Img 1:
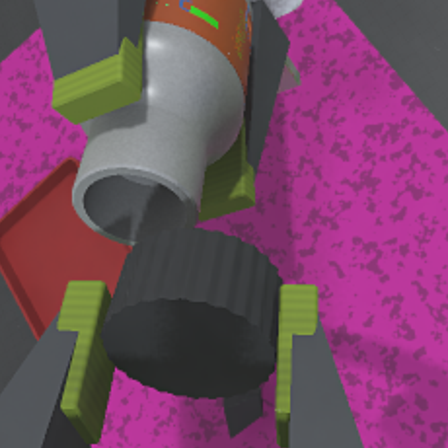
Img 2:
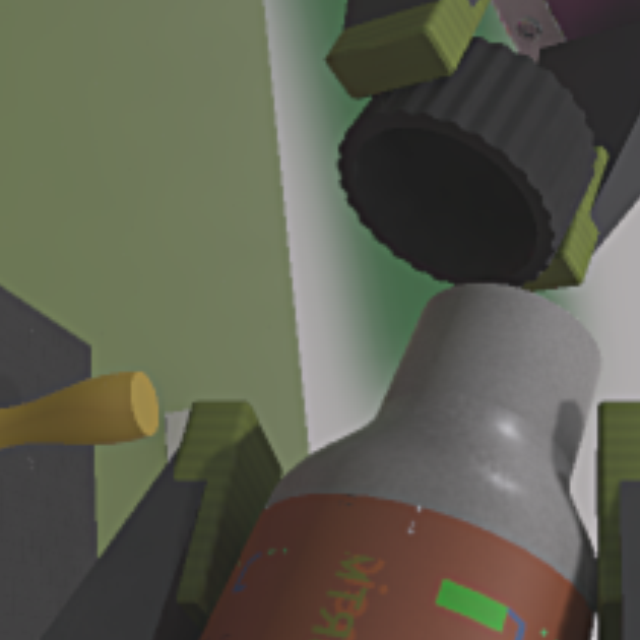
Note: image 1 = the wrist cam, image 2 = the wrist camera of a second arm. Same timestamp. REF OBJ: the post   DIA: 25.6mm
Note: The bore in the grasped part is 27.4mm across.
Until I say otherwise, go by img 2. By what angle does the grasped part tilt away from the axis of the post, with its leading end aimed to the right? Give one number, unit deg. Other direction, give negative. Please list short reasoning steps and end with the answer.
Leading end at [444, 208]
10 mm back along its center line: [473, 162]
If it were straight, that would be at [466, 161]
The difference has a component of 7.3 px to the right
At about 7.09 px/mm, that's 7.3 / 7.09 = 1.0 mm
Its back end leans asin(1.0 / 10) = 6° that way, so its leading end points to the left
So: -6
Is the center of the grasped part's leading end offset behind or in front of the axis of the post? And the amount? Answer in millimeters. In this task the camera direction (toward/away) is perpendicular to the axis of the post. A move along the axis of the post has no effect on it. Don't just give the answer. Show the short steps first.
Img 2: leading end at [444, 208], post at [511, 344]
Img 1: leading end at [203, 284], post at [135, 210]
Let g be the gap along the axis, d the offset away from img 2's camera, and s the offset to the right in img 2
s ≈ -15.4 mm
In img 2 it looks 14.5 mm out along the axis: 0.82 g - 0.58 d - 0.04 s = 14.5
In img 1 it looks 11.5 mm out along the axis: 0.77 g + 0.57 d - 0.29 s = 11.5
Solving: g = 13.1 mm, d = -5.4 mm
So: In front, 5.4 mm
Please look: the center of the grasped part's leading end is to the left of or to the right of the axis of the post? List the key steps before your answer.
Leading end at [444, 208], post at [511, 344]
Gap along the axis ≈ 13.2 mm
Pushed straight on, it lands at [412, 278]
Its miss has a component of 116.6 px to the left
Scale that way ≈ 7.59 px/mm
Offset = 116.6 / 7.59 = 15.4 mm
So: Left
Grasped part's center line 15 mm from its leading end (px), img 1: [191, 345]
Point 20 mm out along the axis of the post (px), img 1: [118, 291]
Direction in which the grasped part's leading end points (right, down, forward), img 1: [0.06, -0.75, 0.66]
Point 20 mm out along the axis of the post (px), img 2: [548, 241]
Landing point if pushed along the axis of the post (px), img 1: [210, 234]
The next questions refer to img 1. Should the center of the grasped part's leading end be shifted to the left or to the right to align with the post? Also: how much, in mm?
Left, 15.9 mm
